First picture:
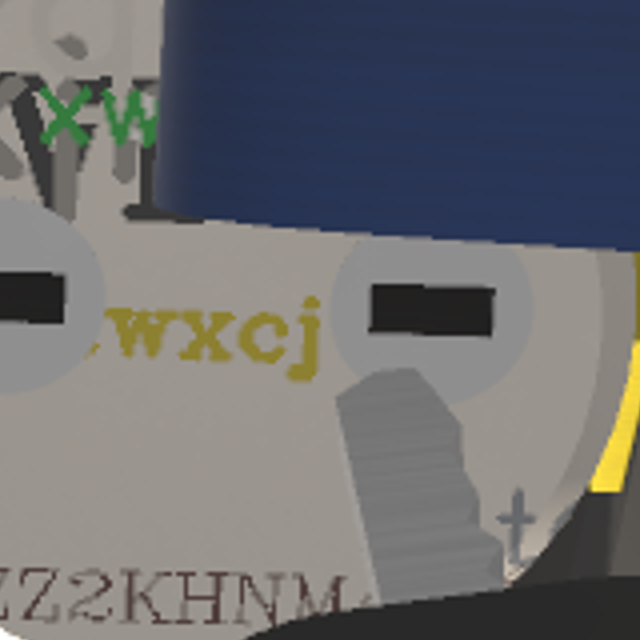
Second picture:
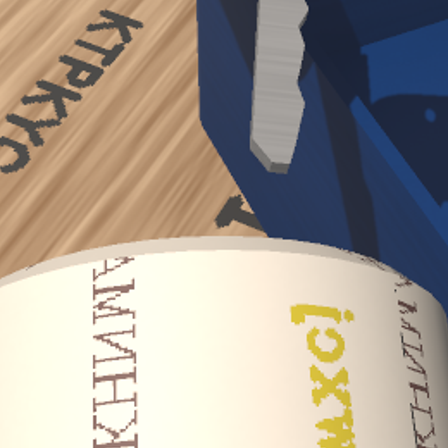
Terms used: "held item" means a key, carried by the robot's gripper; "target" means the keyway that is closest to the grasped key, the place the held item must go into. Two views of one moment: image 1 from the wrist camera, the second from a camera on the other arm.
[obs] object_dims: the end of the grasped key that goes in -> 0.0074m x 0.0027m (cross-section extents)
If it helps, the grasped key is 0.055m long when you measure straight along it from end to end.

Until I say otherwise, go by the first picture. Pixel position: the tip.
(395, 391)
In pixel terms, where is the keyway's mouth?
(432, 310)
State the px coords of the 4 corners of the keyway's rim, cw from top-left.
(371, 283), (495, 287), (492, 337), (368, 333)
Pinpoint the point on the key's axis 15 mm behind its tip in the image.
(427, 503)
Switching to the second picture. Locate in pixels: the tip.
(279, 168)
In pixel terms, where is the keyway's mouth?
(317, 328)
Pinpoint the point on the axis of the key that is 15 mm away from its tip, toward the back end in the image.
(283, 64)
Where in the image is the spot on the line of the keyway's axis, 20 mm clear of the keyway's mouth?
(300, 168)
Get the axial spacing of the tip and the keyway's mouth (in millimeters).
21.8 mm
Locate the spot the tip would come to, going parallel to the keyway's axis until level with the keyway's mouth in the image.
(294, 338)
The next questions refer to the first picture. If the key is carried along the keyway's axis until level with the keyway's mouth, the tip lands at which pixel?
(399, 261)
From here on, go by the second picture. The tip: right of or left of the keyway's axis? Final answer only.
Left
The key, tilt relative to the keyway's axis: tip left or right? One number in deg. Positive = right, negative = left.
-6.8
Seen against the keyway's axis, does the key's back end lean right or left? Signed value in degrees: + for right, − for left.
6.8
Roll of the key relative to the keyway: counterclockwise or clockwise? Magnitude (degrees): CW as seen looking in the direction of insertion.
Counterclockwise, 6.0 degrees
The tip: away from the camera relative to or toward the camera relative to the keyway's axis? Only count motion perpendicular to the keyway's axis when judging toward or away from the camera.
Away
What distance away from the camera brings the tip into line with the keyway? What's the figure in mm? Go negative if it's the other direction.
-3.0
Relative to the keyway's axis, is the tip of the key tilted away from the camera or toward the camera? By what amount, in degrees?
Toward, 0.6 degrees
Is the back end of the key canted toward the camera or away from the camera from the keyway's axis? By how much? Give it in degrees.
Away, 0.6 degrees
